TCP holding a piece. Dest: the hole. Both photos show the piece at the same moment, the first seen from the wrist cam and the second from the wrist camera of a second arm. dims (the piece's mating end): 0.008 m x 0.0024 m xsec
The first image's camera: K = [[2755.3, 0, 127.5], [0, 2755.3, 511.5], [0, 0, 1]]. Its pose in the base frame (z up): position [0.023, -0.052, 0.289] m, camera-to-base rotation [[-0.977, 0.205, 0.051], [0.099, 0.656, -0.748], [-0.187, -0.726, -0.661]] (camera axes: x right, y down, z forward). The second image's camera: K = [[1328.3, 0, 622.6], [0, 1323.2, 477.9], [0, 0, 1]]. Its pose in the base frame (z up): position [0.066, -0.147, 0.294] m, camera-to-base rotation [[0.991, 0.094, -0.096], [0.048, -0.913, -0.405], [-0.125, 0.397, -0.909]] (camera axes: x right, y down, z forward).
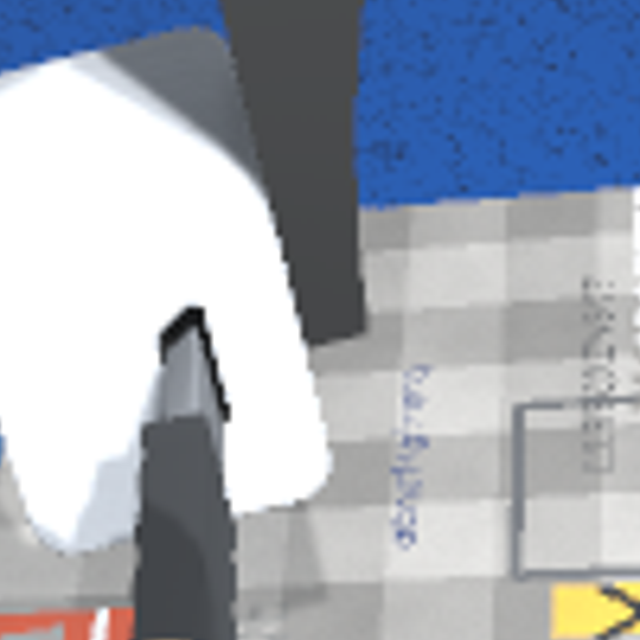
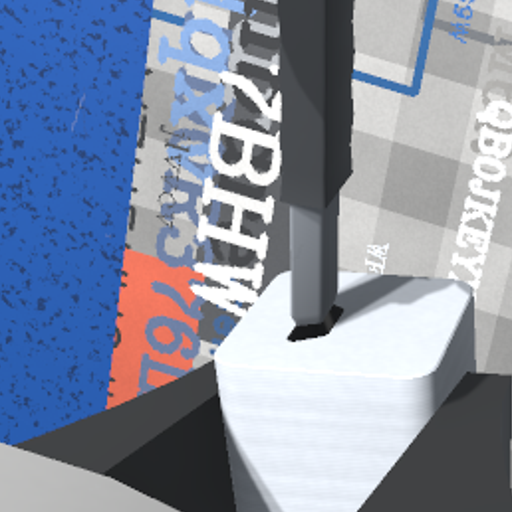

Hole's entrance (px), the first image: (191, 368)
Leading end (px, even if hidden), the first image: (192, 376)
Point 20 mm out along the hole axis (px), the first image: (224, 552)
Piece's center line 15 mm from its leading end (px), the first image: (188, 511)
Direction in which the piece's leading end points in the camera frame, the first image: [0.03, -0.55, 0.84]
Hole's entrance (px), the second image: (318, 320)
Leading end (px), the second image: (317, 310)
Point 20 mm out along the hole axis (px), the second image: (296, 98)
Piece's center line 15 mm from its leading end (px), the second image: (317, 150)
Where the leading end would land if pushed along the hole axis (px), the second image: (318, 320)
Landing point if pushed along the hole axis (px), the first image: (191, 368)
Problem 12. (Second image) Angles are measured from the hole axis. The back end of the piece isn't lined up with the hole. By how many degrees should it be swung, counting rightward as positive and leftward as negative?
-5°
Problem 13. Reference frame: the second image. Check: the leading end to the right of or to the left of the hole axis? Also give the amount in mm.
0.0 mm
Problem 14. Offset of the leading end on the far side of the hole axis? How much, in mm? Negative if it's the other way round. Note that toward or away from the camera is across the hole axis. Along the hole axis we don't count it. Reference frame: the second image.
0.0
